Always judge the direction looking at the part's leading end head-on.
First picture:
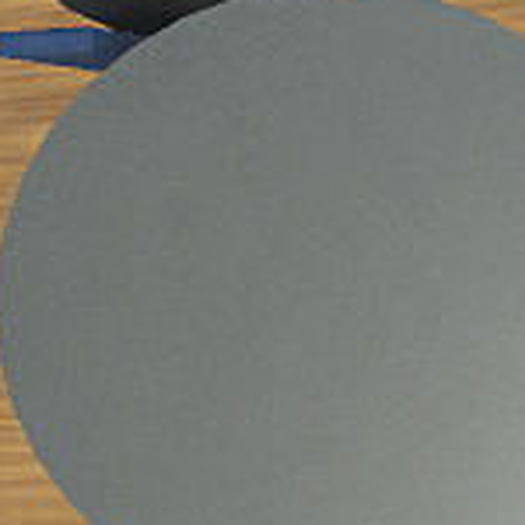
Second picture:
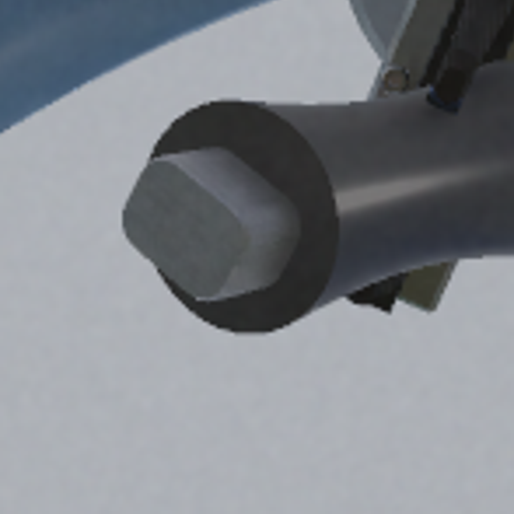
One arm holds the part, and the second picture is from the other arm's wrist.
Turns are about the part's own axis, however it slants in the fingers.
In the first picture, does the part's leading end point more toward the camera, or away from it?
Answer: Away
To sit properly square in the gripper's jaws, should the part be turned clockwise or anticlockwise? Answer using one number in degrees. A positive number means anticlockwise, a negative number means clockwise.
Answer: +5.7
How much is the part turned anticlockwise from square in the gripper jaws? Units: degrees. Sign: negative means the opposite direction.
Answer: -5.7
